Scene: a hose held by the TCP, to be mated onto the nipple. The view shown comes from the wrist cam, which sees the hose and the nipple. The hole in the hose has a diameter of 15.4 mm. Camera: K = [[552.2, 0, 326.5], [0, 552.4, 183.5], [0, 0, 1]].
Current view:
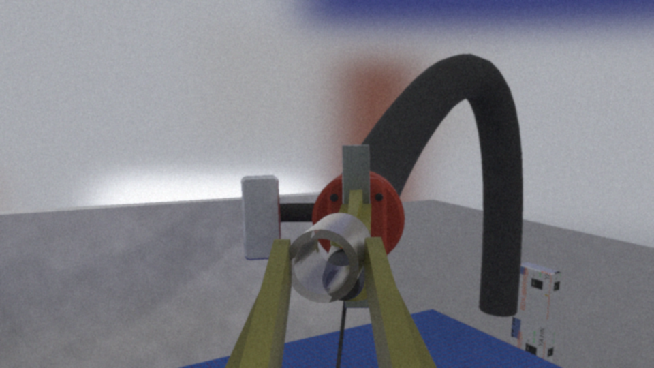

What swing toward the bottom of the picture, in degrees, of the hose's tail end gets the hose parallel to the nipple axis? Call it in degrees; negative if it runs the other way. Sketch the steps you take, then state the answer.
Leading end at [340, 243]
30 mm back along its center line: [323, 264]
If it were straight, that would be at [335, 262]
The difference has a component of 2.5 px toward the bottom of the picture
At about 3.59 px/mm, that's 2.5 / 3.59 = 0.7 mm
Its tail end leans asin(0.7 / 30) = 1° that way, so its leading end points toward the top of the picture
Final answer: -1
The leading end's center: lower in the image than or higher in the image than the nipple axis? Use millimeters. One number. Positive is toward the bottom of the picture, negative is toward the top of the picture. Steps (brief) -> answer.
Leading end at [340, 243], nipple at [342, 283]
Gap along the axis ≈ 5.3 mm
Pushed straight on, it lands at [341, 240]
Its miss has a component of 43.2 px toward the top of the picture
Scale that way ≈ 2.92 px/mm
Offset = 43.2 / 2.92 = 14.8 mm
Final answer: -14.8
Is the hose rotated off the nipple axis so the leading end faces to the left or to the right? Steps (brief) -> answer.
Leading end at [340, 243]
30 mm back along its center line: [323, 264]
If it were straight, that would be at [335, 262]
The difference has a component of 11.7 px to the left
At about 3.63 px/mm, that's 11.7 / 3.63 = 3.2 mm
Its tail end leans asin(3.2 / 30) = 6° that way, so its leading end points to the right
Final answer: right
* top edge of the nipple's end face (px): [342, 267]
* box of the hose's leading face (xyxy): [310, 213, 371, 273]
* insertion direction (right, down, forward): [0.08, -0.06, 0.99]
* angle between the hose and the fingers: 15°
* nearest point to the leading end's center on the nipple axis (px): [341, 287]
